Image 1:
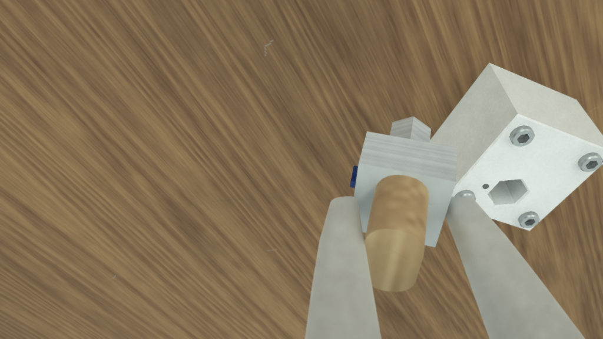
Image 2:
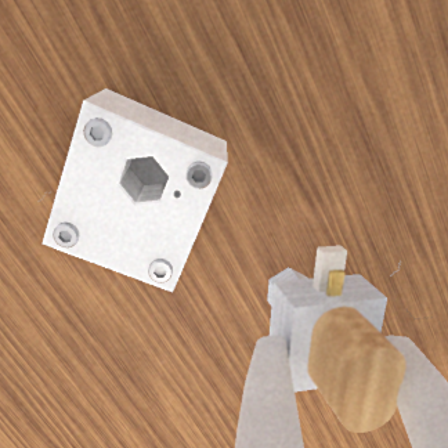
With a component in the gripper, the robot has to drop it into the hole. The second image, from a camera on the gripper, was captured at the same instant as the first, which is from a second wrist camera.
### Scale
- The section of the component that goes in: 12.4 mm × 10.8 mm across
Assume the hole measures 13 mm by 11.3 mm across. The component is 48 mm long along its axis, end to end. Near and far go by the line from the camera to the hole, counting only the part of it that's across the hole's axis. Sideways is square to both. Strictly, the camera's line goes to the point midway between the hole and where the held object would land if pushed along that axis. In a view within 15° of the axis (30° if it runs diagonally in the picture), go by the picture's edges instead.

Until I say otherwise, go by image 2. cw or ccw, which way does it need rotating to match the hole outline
cw
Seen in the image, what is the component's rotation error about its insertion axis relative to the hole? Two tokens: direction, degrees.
anticlockwise 21
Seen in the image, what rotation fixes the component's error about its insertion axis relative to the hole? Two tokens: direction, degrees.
clockwise 21
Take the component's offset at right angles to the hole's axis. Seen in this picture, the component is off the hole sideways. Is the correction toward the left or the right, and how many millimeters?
Toward the left, 37.6 mm
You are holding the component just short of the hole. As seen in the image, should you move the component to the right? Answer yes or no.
No
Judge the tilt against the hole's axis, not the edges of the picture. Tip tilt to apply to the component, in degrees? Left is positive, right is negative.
-15°
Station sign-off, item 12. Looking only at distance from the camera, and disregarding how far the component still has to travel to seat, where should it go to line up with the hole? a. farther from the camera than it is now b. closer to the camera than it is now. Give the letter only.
b
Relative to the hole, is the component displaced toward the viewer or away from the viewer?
Away from the viewer
